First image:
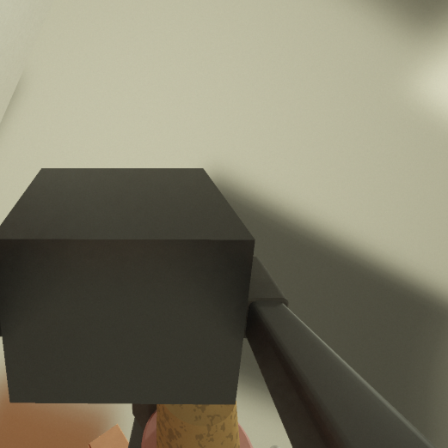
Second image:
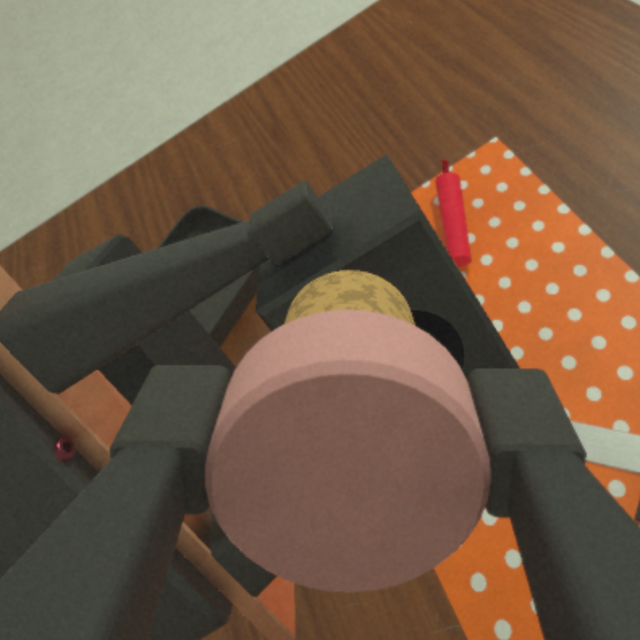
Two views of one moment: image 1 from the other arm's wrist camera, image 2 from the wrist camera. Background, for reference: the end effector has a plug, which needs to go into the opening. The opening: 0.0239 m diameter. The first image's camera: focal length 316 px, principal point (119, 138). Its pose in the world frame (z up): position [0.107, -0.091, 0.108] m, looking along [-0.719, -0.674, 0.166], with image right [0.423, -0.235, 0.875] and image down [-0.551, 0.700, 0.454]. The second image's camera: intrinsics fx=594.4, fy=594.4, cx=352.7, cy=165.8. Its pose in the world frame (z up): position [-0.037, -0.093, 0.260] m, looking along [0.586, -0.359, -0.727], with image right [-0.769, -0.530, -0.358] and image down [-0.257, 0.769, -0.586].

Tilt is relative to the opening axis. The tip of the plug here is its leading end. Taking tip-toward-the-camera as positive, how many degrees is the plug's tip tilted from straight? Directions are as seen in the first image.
-4.7 degrees
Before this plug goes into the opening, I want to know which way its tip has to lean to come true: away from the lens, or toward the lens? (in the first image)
Toward the lens
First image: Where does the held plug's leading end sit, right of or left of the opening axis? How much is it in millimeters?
right, 23.4 mm
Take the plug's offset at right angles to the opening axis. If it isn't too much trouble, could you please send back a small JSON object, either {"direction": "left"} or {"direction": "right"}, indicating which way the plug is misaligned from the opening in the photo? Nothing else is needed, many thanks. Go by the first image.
{"direction": "right"}
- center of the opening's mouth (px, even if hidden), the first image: (111, 333)
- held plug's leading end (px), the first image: (195, 386)
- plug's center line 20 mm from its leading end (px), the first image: (197, 445)
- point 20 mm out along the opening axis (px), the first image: (112, 389)
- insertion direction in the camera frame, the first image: [0.00, -0.97, -0.25]
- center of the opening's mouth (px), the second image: (407, 362)
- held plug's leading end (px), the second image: (349, 328)
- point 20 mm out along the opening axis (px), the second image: (429, 432)
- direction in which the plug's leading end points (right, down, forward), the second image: [0.00, -0.29, 0.96]
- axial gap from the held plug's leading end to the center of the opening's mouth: 16.7 mm
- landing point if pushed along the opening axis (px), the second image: (340, 280)
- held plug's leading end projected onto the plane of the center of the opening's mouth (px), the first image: (199, 338)
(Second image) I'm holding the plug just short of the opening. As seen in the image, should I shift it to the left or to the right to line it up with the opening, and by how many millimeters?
To the right, 8.6 mm
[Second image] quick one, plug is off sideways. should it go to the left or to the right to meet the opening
to the right
